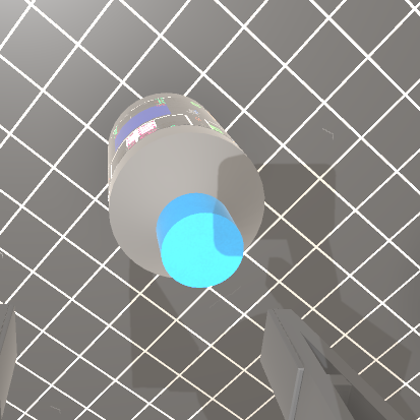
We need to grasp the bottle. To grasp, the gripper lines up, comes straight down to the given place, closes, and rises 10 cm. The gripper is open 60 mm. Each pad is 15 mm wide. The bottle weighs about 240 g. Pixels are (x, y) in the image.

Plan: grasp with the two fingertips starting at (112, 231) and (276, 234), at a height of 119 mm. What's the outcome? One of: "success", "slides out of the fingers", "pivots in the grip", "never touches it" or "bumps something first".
success
